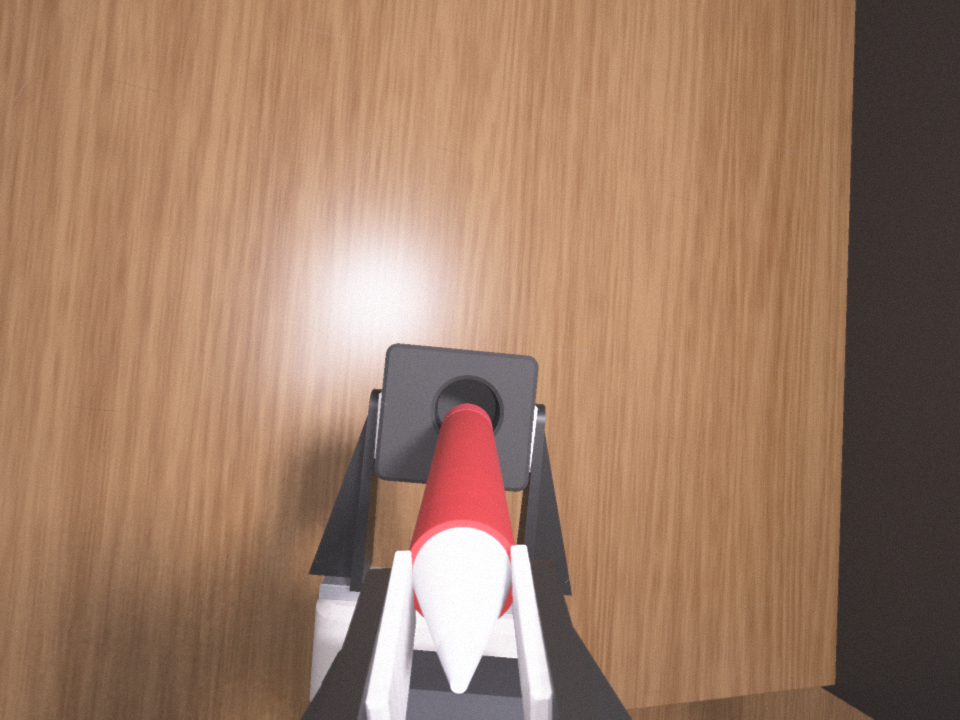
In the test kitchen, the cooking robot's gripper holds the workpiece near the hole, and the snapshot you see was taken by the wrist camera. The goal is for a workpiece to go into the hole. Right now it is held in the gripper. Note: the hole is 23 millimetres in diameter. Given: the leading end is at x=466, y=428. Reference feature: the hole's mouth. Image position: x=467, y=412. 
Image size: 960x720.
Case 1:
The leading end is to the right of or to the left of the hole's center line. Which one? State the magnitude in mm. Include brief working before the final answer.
Leading end at x=466, y=428, hole at x=467, y=412
Gap along the axis ≈ 5.8 mm
Pushed straight in, it lands at x=466, y=426
Its miss has a component of 0.7 px left
Scale that way ≈ 2.88 px/mm
Offset = 0.7 / 2.88 = 0.2 mm
Answer: Left, 0.2 mm
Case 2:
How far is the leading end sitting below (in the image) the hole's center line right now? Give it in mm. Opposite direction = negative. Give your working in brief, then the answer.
Leading end at x=466, y=428, hole at x=467, y=412
Gap along the axis ≈ 5.8 mm
Pushed straight in, it lands at x=466, y=426
Its miss has a component of 14.3 px toward the bottom of the picture
Scale that way ≈ 2.89 px/mm
Offset = 14.3 / 2.89 = 4.9 mm
Answer: +4.9
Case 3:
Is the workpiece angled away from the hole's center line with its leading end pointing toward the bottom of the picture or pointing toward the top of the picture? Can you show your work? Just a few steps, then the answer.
Leading end at x=466, y=428
50 mm back along its center line: x=465, y=471
If it were straight, that would be at x=468, y=449
The difference has a component of 22.4 px toward the bottom of the picture
At about 4.12 px/mm, that's 22.4 / 4.12 = 5.4 mm
Its rear end leans asin(5.4 / 50) = 6° that way, so its leading end points toward the top of the picture
Answer: Up
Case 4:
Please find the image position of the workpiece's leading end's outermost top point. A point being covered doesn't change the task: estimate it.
x=466, y=406
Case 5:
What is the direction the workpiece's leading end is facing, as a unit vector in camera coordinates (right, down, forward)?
[-0.02, -0.08, 1.00]
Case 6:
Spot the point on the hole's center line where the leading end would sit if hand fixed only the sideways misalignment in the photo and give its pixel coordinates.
x=467, y=413
